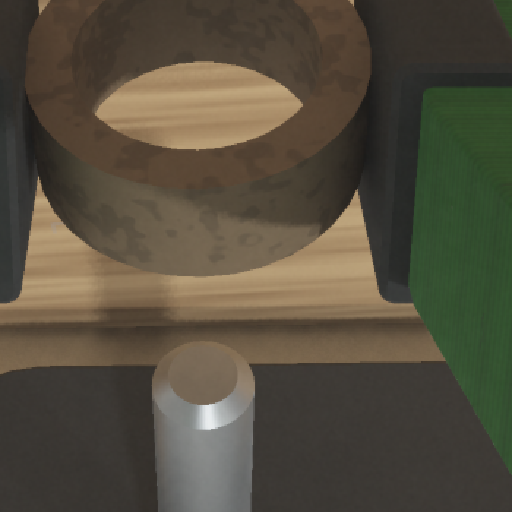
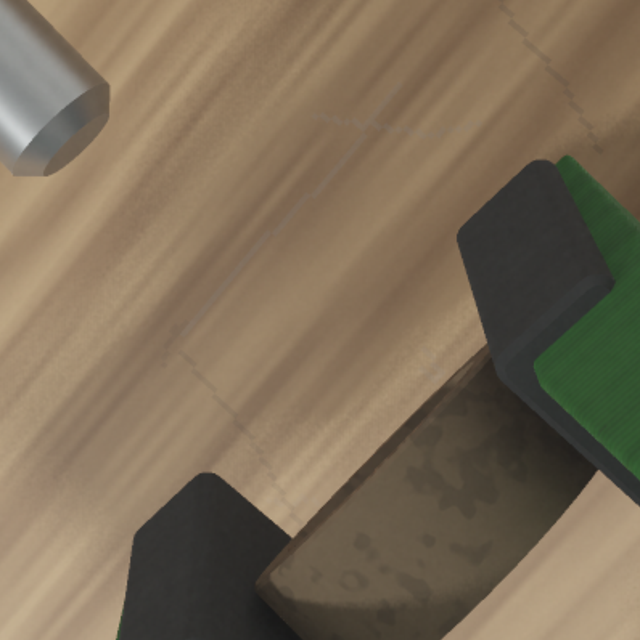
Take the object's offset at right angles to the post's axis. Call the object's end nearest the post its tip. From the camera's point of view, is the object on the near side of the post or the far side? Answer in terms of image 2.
The far side.
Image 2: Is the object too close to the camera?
No.
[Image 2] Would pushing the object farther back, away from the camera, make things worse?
Yes
